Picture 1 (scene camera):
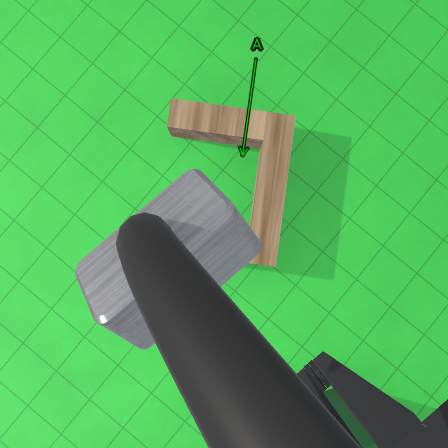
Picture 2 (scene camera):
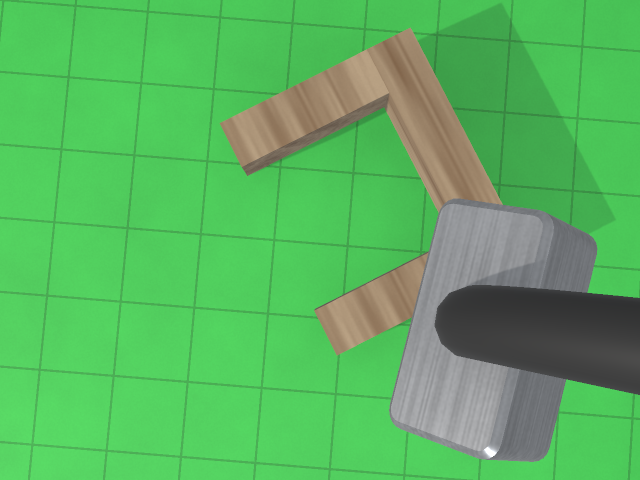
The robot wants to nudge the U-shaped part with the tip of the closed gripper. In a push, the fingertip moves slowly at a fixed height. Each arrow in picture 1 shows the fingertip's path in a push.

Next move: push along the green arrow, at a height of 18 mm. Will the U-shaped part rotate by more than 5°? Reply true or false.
false
